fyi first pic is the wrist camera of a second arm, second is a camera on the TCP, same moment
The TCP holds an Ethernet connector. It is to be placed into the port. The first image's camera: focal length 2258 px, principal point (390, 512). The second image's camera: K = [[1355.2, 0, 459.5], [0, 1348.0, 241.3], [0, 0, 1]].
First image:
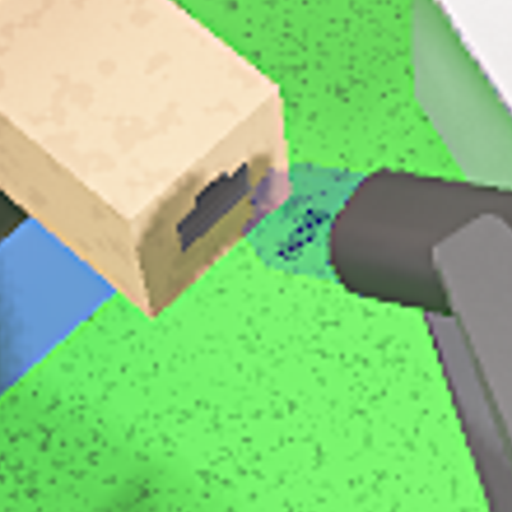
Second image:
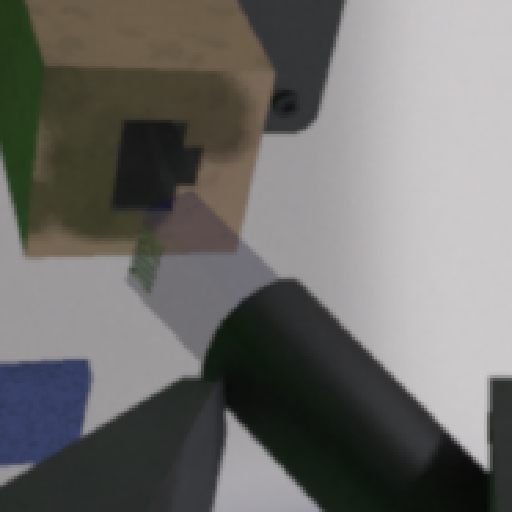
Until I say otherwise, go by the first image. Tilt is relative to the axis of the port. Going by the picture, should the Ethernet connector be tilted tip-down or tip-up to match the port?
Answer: tip-up
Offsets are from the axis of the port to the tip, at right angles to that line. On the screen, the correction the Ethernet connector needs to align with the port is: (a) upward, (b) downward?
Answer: (b) downward
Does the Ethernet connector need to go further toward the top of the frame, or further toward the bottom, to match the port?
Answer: Further toward the bottom
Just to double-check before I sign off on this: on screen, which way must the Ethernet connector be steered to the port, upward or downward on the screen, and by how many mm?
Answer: Downward, 4.4 mm
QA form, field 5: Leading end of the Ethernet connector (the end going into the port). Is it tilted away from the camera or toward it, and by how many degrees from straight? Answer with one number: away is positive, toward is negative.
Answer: 24°
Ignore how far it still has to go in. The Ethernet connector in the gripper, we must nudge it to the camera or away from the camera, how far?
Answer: To the camera, 1.4 mm.
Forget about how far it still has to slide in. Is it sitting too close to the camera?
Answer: No
